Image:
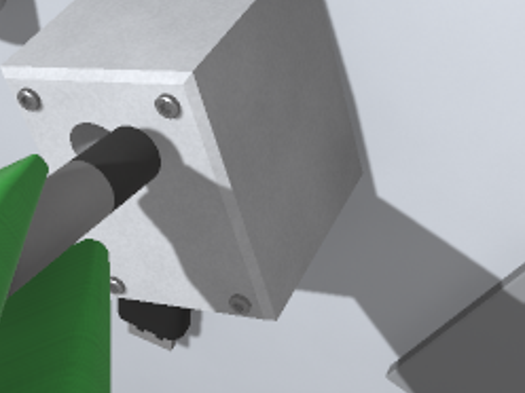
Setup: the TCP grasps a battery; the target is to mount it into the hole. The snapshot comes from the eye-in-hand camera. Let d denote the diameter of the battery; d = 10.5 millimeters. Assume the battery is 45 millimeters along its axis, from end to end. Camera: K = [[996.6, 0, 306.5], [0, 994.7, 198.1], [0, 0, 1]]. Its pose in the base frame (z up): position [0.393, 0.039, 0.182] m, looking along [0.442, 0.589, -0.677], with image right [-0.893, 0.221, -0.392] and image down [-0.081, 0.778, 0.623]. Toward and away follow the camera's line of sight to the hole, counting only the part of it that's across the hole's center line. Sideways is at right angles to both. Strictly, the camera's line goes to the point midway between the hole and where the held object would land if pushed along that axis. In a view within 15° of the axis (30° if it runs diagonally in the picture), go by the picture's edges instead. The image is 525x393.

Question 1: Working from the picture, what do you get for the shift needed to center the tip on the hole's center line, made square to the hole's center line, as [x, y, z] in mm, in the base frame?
[12.1, 3.6, 0.0]
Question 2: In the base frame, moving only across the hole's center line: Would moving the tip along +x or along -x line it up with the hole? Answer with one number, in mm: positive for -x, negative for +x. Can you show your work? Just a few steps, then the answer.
Move right ≈ -4.9 mm, along [-0.64, 0.77, 0.00]
Move to the far side ≈ 11.6 mm, along [0.77, 0.64, 0.00]
x: -4.9 × -0.64 + 11.6 × 0.77 = 12.1 mm
Answer: -12.1
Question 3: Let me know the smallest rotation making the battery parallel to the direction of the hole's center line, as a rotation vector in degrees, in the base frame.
[-11, 0, 0]
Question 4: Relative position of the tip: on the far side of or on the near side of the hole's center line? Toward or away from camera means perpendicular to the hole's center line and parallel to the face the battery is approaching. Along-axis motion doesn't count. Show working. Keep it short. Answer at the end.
Tip at (135, 153), hole at (99, 150)
Gap along the axis ≈ 4.5 mm
Pushed straight in, it lands at (148, 137)
Its miss has a component of 41.8 px to the near side
Scale that way ≈ 3.59 px/mm
Offset = 41.8 / 3.59 = 11.6 mm
Answer: Near side
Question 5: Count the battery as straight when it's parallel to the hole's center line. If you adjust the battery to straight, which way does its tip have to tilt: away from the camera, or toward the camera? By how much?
Toward the camera, 7 degrees
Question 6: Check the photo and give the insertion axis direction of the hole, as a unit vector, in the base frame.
[0.00, 0.00, -1.00]
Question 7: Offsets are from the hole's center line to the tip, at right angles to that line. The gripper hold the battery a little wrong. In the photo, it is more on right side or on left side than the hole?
Right side
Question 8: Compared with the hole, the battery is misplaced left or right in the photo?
Right
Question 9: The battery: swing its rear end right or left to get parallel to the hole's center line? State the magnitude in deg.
Right, 8 deg
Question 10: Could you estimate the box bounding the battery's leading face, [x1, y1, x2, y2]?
[110, 125, 160, 179]
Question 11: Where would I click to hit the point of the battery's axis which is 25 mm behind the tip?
(41, 224)
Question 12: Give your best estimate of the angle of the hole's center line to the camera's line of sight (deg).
52 deg
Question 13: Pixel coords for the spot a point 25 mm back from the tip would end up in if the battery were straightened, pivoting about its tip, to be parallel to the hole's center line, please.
(51, 251)
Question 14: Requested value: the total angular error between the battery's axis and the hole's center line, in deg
11 deg
